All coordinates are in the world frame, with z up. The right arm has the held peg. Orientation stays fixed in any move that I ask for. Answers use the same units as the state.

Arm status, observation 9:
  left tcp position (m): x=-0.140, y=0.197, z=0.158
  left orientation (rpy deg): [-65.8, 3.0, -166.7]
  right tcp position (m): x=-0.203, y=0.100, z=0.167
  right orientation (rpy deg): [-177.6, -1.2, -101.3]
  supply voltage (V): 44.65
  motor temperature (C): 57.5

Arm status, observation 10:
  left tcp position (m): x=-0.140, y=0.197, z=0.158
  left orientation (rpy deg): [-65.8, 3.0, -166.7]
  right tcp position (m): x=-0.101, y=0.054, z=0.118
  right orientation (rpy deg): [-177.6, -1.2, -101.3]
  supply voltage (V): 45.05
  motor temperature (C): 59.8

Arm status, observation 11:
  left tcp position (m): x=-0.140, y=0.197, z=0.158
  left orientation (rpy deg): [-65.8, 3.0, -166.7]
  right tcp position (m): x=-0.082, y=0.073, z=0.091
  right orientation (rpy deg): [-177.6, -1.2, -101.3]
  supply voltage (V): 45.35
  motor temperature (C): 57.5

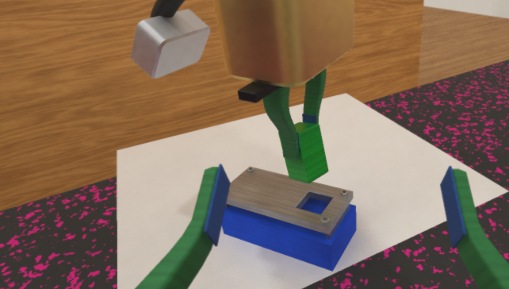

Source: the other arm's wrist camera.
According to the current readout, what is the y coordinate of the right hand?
0.073 m
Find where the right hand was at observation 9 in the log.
x=-0.203, y=0.100, z=0.167
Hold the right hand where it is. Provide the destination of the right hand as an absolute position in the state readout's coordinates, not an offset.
x=-0.082, y=0.073, z=0.091
